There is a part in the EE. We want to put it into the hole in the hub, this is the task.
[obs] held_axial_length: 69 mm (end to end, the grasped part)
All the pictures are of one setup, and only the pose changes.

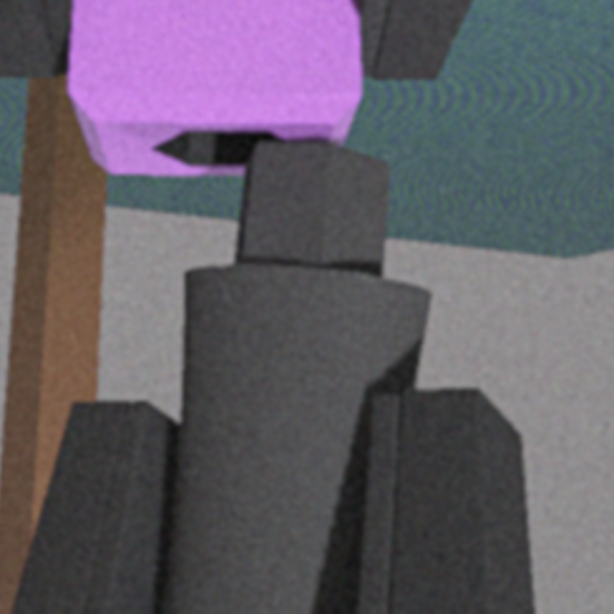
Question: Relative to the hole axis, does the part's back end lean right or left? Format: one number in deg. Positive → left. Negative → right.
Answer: 7
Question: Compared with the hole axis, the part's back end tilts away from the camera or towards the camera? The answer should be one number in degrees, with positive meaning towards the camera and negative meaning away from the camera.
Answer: 1
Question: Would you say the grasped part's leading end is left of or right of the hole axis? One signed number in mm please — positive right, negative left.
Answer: 8.9
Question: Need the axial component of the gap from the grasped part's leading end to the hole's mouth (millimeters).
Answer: 1.2

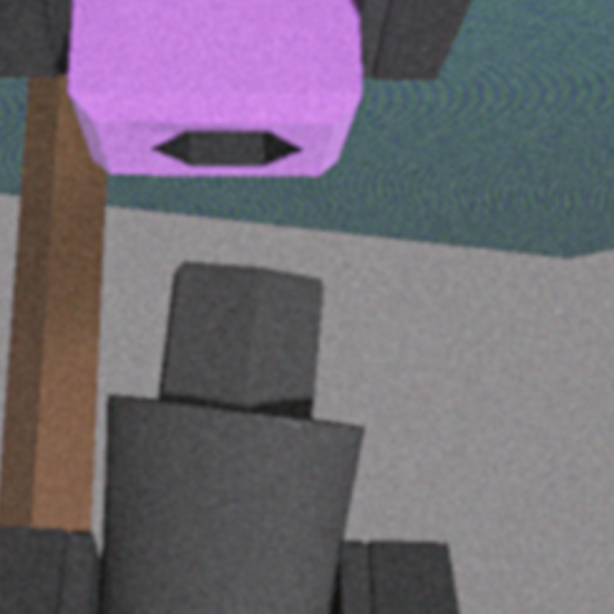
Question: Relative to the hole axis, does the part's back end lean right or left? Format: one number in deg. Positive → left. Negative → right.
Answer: 6
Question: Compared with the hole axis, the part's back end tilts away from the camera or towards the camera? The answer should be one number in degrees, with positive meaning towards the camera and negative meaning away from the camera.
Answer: -5
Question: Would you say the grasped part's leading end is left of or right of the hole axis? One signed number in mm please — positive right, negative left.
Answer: 1.9
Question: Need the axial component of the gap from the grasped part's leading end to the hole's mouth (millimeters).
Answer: 12.7

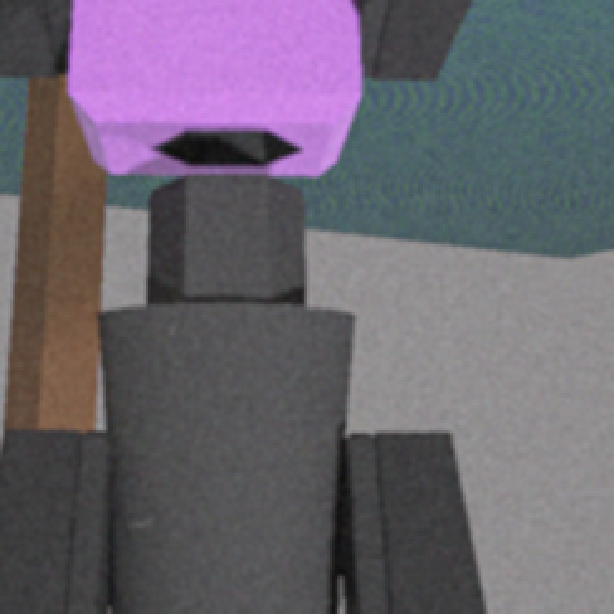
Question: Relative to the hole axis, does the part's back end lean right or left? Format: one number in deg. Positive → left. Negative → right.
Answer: 0
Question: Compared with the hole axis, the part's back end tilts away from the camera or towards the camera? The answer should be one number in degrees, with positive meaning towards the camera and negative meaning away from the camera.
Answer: 0
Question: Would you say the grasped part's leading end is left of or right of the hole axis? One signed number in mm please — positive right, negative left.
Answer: 0.0
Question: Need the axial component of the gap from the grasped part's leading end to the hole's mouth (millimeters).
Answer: 4.1

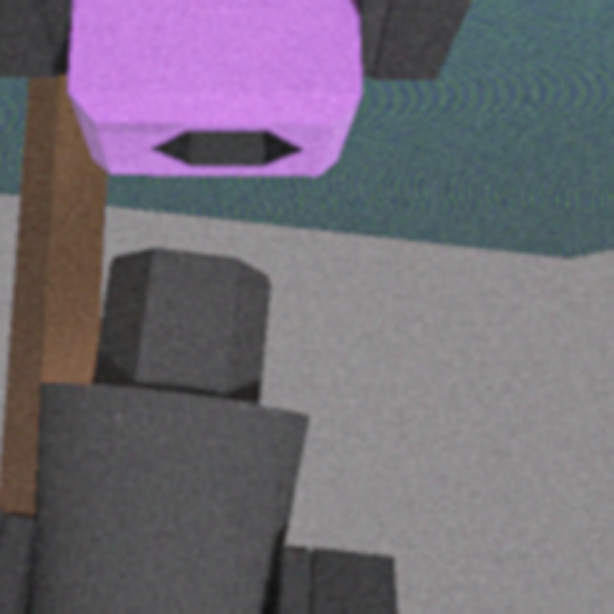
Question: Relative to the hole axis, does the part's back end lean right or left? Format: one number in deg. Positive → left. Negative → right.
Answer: 6
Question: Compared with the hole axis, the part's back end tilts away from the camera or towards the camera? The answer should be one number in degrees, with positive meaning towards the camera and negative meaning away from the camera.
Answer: 1
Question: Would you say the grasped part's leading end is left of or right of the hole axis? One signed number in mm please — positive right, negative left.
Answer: -3.3
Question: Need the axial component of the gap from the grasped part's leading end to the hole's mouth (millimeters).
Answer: 11.9

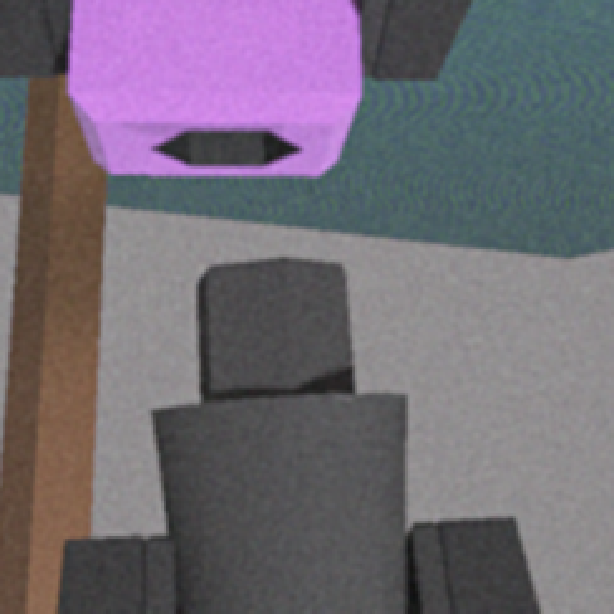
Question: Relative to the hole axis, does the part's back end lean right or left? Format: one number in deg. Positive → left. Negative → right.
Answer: -3
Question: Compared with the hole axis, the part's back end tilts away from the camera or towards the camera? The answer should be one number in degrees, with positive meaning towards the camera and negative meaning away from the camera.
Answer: 0
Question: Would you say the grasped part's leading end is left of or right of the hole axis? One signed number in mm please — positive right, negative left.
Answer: 4.1
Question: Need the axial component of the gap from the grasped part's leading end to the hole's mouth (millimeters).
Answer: 11.9

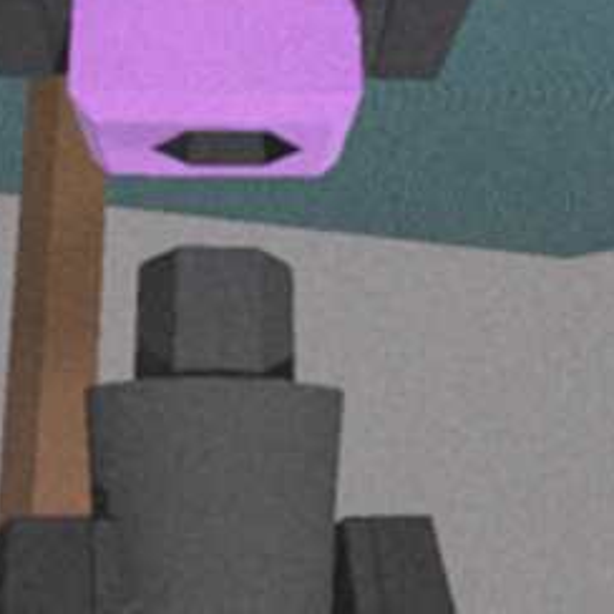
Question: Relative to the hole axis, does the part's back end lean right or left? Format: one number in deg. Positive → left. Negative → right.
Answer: 0
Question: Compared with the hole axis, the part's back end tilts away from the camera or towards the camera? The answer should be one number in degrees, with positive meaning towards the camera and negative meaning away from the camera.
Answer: 4
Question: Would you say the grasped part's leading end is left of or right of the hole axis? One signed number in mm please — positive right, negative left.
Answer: -1.1
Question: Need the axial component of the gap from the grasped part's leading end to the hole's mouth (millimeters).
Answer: 10.8

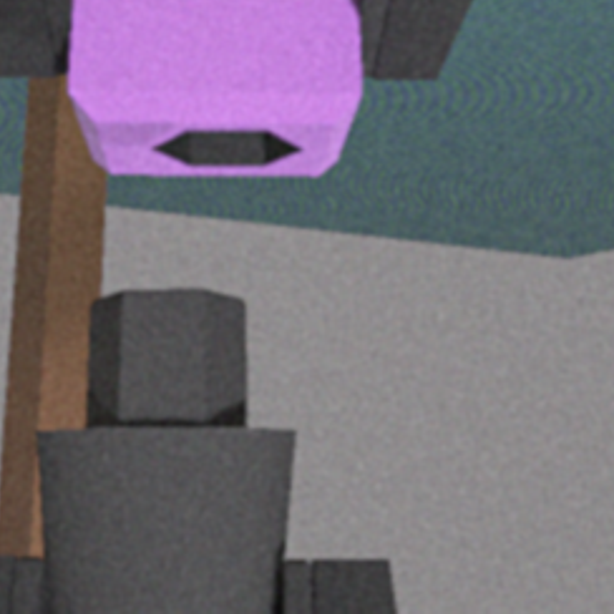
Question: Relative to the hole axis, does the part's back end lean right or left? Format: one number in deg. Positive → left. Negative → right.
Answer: -1
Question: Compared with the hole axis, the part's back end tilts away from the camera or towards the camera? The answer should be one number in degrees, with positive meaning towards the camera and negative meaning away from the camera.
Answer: 0
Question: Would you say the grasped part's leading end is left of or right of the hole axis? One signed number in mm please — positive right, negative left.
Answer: -5.6
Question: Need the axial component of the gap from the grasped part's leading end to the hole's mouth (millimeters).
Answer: 14.2

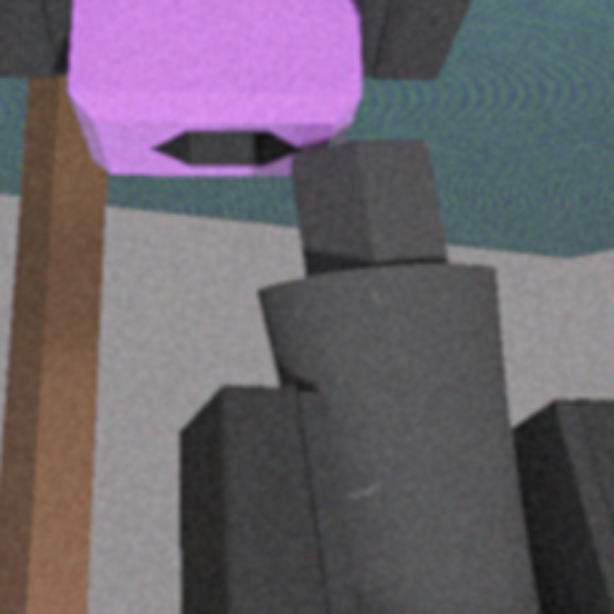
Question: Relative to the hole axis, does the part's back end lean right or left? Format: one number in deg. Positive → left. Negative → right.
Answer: -7
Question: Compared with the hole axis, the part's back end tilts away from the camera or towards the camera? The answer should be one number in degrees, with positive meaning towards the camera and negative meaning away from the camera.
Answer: -1
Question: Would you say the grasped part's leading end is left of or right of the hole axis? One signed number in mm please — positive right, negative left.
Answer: 13.1
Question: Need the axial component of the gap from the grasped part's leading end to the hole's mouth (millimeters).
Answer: 1.0
